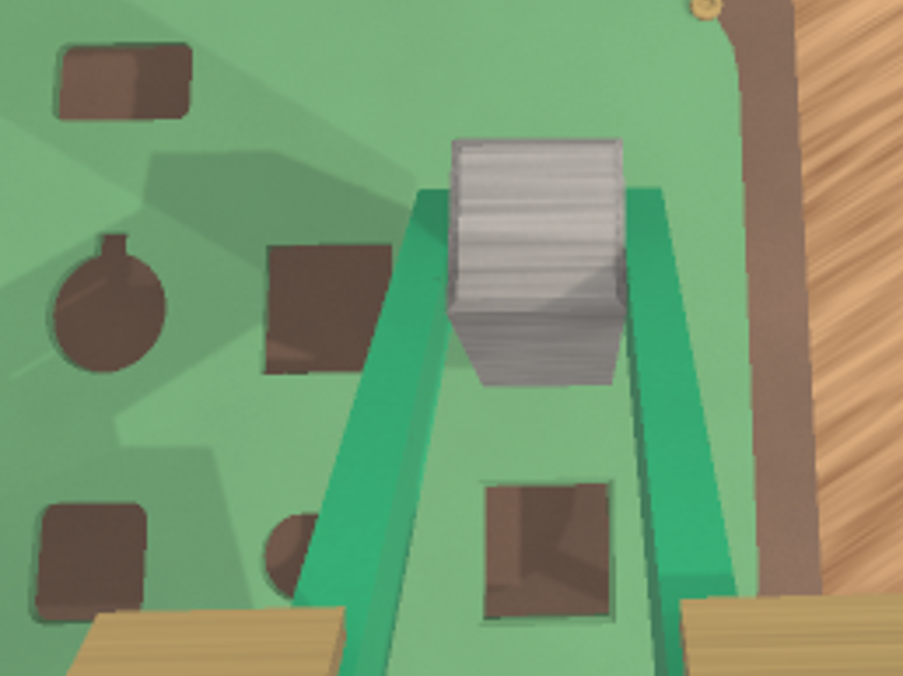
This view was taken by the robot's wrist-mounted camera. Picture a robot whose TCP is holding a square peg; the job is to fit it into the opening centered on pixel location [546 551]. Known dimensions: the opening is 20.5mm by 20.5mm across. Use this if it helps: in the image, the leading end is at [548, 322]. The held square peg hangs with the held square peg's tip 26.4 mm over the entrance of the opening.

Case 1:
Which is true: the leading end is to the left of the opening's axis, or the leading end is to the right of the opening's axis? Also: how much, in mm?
0.4 mm right
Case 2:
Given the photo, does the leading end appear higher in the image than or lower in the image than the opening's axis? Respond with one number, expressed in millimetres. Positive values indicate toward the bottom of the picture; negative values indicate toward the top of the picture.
-36.3
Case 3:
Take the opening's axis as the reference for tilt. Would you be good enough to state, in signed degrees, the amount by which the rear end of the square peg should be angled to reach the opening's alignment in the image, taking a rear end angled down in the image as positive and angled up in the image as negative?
+9°
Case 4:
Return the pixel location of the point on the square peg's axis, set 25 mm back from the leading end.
[544, 291]
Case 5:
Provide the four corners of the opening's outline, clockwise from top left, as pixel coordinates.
[484, 486], [608, 484], [609, 617], [483, 620]
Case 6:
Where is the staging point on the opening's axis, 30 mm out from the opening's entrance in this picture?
[541, 584]
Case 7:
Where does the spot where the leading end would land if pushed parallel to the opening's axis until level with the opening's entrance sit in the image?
[551, 324]
